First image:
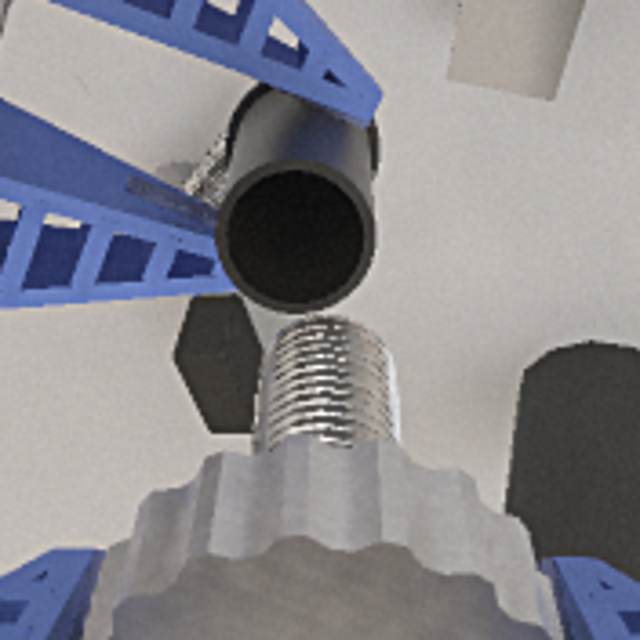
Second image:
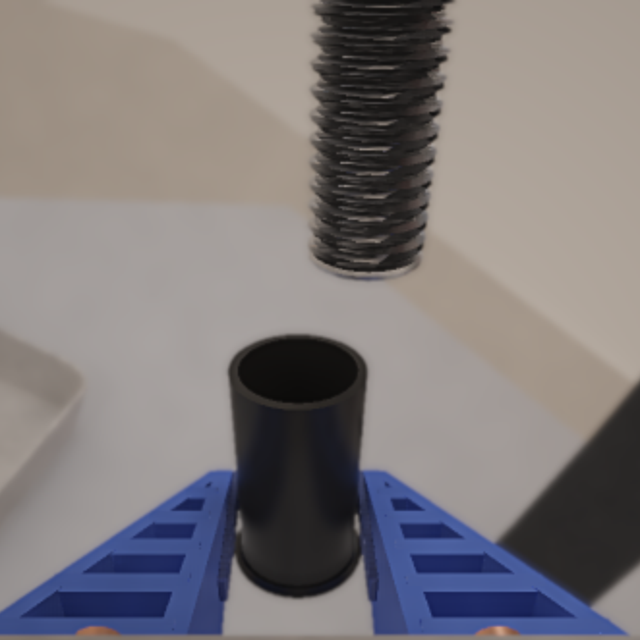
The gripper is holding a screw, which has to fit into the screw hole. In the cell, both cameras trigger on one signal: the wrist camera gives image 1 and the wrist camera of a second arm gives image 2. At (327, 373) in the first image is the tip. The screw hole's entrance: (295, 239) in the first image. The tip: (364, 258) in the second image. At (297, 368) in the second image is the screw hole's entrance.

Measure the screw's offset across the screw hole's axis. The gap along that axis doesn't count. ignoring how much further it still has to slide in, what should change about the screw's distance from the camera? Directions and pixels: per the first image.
make it closer
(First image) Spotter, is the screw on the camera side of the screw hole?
No
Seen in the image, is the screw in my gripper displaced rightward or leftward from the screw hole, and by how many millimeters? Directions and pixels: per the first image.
Rightward, 4.6 mm
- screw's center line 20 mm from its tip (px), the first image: (326, 459)
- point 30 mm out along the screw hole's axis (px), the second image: (297, 127)
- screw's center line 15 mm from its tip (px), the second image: (373, 136)
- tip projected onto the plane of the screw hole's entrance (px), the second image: (359, 336)
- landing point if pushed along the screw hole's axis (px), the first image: (328, 330)
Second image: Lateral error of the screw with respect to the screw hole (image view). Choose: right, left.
Right
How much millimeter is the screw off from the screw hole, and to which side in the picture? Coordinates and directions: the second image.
8.5 mm to the right
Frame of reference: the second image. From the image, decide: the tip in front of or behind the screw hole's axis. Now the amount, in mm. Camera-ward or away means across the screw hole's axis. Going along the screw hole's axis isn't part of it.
behind, 9.2 mm
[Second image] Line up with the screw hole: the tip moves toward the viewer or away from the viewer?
toward
